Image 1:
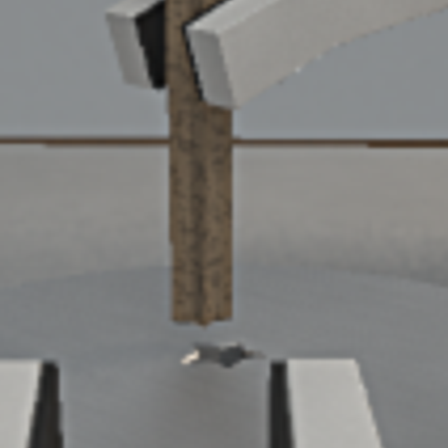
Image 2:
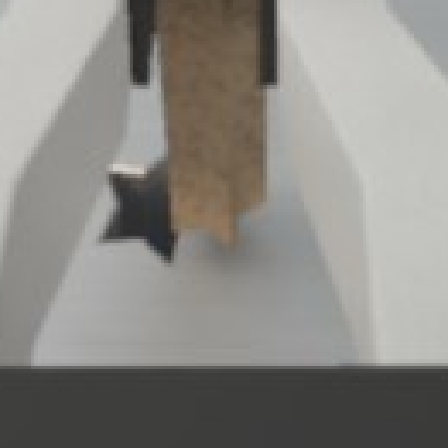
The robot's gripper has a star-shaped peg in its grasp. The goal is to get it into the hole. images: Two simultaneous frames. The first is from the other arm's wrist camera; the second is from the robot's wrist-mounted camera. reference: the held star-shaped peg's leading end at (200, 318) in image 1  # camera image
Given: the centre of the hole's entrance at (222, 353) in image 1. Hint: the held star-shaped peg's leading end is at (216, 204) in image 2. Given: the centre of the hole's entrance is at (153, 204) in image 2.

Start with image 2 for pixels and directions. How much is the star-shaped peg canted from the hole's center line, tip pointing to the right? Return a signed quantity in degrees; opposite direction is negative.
4
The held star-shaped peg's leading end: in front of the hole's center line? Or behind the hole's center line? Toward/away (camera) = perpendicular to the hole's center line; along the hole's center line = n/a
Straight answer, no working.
In front
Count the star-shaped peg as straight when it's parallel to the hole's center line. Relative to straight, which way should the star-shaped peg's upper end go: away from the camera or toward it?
Its upper end should go toward the camera.
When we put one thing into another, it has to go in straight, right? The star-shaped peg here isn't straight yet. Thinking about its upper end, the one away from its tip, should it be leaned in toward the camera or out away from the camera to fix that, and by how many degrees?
In toward the camera, 3 degrees.
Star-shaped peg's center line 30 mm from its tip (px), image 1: (199, 158)
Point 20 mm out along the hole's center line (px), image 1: (221, 244)
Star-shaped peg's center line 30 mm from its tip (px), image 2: (209, 66)
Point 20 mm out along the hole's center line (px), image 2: (156, 129)
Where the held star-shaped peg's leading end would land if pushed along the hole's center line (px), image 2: (214, 220)
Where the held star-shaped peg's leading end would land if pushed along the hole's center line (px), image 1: (201, 342)
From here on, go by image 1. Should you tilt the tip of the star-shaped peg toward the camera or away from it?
toward
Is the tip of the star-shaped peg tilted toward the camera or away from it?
away
